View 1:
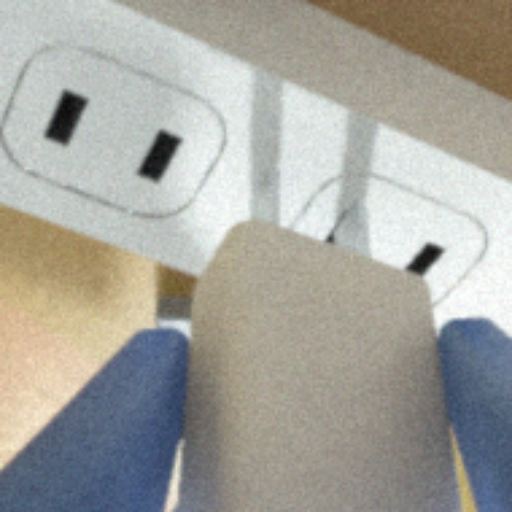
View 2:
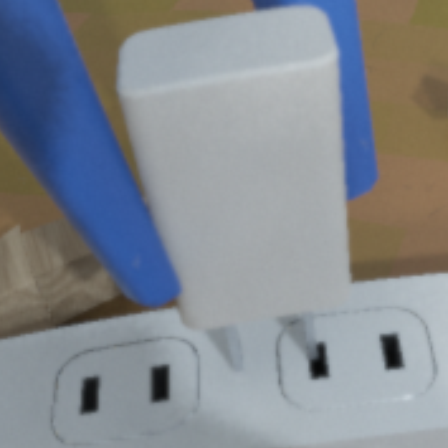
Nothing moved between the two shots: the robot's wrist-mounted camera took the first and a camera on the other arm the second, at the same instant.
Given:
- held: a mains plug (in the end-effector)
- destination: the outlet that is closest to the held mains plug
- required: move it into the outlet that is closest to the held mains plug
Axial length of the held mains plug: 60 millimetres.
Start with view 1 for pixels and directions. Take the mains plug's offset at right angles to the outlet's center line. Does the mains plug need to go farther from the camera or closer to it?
Farther from the camera, by 9.9 mm.
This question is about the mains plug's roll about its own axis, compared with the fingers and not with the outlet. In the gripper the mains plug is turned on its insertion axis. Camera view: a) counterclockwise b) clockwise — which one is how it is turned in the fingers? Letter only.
b
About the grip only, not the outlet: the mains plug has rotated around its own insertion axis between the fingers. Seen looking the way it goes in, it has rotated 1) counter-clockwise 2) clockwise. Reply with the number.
2
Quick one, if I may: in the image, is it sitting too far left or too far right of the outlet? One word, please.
left
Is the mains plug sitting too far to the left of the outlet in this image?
Yes
